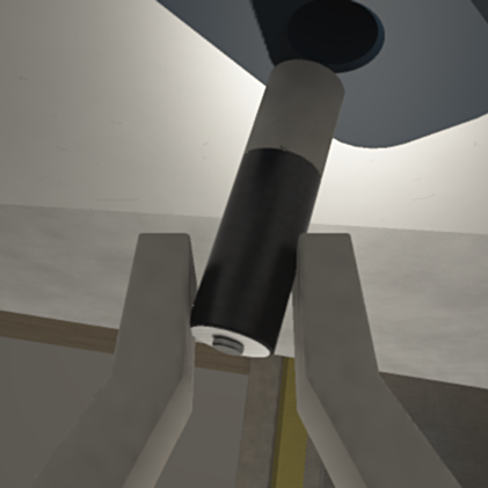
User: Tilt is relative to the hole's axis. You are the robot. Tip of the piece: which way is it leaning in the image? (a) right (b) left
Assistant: a
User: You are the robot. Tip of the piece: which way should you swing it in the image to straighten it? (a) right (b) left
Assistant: b
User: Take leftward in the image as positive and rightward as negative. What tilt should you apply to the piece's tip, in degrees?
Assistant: 9°
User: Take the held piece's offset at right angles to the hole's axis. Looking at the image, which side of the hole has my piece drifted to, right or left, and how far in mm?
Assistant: Left, 4 mm
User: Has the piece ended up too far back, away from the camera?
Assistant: Yes
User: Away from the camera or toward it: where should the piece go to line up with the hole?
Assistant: Toward it
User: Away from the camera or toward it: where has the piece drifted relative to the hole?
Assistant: Away from it
